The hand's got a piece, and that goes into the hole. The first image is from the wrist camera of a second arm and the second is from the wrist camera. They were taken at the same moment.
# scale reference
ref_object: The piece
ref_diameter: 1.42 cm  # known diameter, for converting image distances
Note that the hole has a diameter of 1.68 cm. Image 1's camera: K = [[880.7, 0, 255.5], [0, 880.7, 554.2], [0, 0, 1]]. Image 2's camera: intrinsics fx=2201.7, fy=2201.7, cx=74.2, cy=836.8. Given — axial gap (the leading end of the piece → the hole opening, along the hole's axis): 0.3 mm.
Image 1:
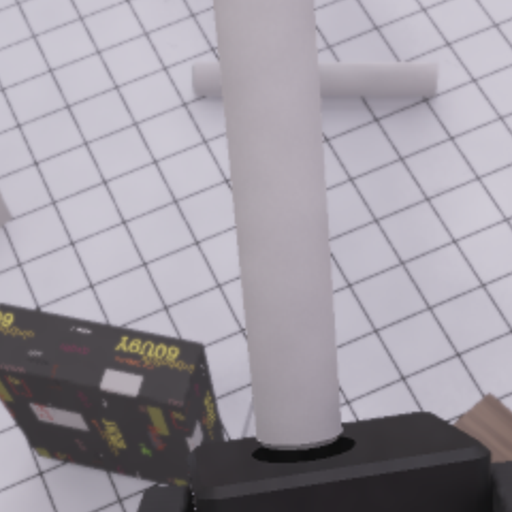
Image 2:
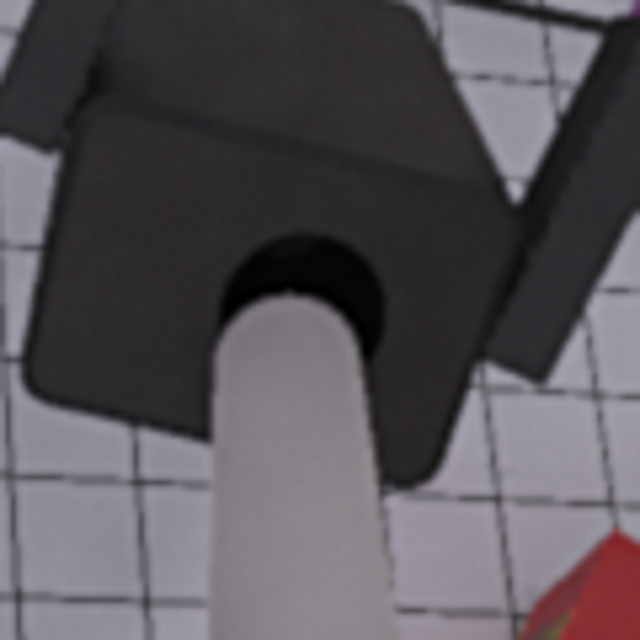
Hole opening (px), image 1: (303, 448)
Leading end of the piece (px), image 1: (299, 439)
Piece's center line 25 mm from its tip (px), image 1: (286, 283)
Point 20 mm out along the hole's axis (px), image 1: (289, 321)
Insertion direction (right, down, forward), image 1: [0.13, 0.93, 0.35]
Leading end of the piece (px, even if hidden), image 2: (286, 364)
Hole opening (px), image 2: (302, 317)
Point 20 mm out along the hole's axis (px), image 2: (312, 385)
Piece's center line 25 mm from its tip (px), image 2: (291, 450)
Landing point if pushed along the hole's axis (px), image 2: (286, 363)
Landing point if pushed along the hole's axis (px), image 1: (299, 441)

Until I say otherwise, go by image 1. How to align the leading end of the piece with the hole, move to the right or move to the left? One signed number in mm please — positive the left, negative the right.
-0.5

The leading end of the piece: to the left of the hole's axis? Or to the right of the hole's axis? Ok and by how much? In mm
0.5 mm left

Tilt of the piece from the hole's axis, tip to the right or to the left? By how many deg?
1.7° left

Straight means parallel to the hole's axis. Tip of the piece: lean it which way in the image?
Right

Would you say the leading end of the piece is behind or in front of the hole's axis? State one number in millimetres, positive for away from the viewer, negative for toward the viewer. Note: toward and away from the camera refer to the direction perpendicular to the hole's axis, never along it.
4.9

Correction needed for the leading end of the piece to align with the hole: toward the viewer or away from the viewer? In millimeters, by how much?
4.9 mm toward
